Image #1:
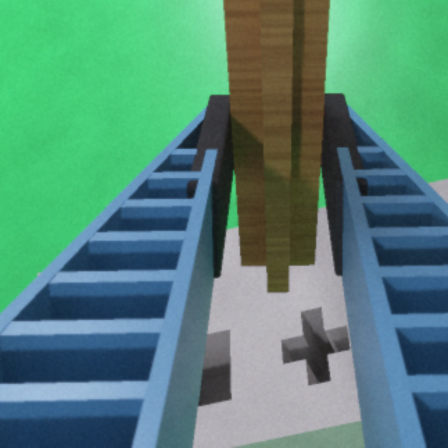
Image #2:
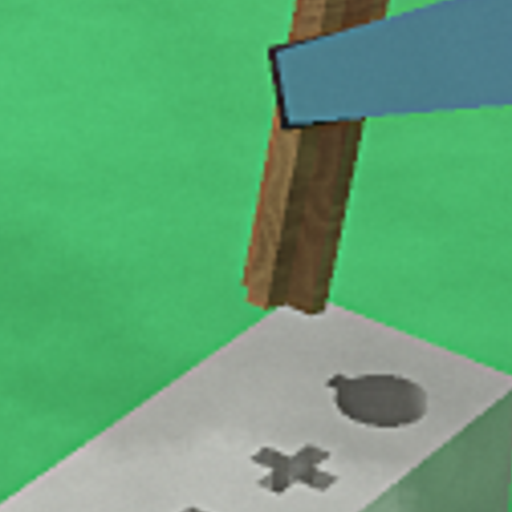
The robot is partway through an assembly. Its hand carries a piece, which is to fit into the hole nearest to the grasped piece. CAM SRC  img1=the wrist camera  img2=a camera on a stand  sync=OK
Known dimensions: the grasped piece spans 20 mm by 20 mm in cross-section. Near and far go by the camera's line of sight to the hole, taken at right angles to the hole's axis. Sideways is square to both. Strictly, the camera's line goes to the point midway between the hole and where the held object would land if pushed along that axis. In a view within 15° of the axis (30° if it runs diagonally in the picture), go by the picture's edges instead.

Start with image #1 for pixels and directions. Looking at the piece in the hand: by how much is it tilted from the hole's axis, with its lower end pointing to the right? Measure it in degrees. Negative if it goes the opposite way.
-13.5
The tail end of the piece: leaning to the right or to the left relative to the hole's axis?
Right
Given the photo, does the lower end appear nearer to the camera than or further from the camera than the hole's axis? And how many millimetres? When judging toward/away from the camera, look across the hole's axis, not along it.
Further, 5.1 mm
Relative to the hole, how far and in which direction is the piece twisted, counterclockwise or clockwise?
It's twisted 4.2° clockwise.
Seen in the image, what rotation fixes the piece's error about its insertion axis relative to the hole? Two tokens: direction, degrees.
anticlockwise 4.2
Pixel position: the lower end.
(277, 255)
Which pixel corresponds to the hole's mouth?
(315, 344)
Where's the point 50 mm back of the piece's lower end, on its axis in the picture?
(277, 138)
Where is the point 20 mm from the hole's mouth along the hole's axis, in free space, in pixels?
(300, 316)
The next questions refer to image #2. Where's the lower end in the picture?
(283, 298)
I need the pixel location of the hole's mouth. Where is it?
(293, 468)
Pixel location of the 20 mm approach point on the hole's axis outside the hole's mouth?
(297, 397)
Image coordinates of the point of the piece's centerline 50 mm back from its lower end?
(325, 85)
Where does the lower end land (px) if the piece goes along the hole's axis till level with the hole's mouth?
(275, 460)
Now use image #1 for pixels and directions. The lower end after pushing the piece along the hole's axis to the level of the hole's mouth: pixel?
(313, 325)
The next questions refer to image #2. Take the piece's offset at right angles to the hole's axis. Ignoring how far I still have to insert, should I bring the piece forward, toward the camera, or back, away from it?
I should bring it forward.
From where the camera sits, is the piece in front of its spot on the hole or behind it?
behind
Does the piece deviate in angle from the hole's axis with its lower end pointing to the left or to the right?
Left
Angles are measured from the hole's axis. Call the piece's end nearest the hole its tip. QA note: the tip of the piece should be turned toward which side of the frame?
Right
